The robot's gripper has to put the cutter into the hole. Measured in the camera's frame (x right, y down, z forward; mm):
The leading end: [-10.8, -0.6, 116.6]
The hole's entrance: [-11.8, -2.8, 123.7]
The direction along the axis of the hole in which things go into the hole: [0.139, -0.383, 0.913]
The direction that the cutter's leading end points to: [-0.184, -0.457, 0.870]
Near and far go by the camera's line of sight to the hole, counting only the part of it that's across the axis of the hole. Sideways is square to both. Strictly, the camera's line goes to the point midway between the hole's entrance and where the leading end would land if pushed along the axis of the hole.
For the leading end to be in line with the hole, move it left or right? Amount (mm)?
Left, 1.4 mm

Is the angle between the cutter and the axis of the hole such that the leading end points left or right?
Left

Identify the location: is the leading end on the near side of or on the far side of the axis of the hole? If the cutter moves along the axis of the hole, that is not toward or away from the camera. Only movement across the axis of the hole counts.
Near side
